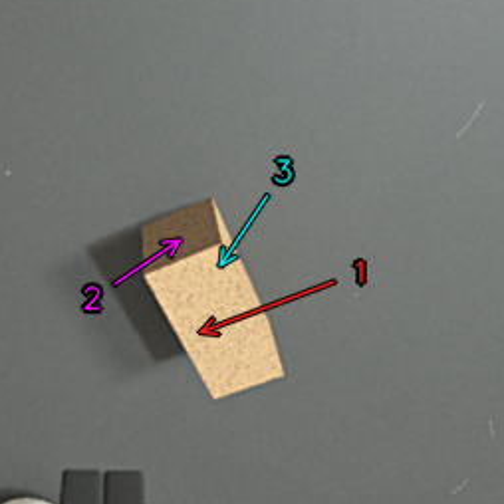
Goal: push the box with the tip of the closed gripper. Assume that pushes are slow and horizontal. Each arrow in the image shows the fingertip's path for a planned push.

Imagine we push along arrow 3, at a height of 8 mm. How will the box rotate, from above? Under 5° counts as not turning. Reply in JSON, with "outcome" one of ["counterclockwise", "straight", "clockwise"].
{"outcome": "counterclockwise"}
